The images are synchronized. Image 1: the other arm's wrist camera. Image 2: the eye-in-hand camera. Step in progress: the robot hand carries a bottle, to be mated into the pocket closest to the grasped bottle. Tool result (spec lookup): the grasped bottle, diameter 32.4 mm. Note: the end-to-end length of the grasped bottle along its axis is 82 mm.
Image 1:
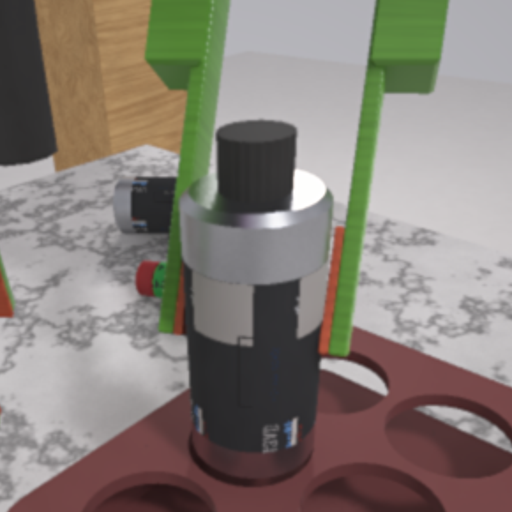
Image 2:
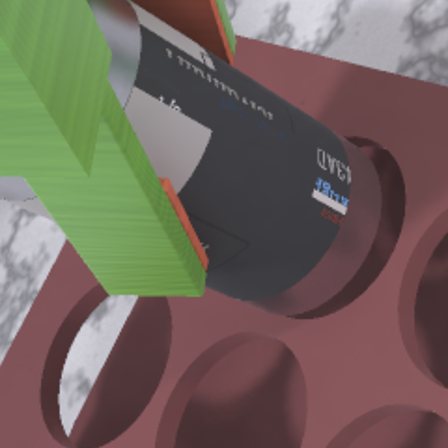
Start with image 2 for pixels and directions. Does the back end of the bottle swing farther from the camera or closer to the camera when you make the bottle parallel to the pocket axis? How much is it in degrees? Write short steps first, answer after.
If it were straight, the bottle would be seen about 47° from end-on
It's seen about 46° from end-on
Its back end leans 47 - 46 = 1° closer to the camera, so its leading end points farther from the camera
Answer: 1° farther
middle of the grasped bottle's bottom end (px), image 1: (252, 440)
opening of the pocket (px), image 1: (250, 441)
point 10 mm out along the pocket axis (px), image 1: (249, 413)
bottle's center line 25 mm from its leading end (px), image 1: (253, 364)
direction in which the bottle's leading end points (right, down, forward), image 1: [0.06, 0.83, 0.56]
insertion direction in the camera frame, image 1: [0.07, 0.83, 0.56]
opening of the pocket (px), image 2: (326, 225)
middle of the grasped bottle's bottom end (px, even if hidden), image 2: (312, 228)
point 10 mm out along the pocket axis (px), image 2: (288, 204)
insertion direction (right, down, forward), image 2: [0.50, 0.40, 0.77]
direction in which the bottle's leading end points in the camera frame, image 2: [0.50, 0.39, 0.78]
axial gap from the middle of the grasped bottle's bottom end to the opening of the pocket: 1.8 mm
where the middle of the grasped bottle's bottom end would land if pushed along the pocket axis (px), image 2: (319, 232)
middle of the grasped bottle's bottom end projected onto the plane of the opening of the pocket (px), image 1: (252, 445)
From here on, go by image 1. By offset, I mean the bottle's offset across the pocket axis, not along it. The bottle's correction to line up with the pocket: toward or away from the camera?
Away
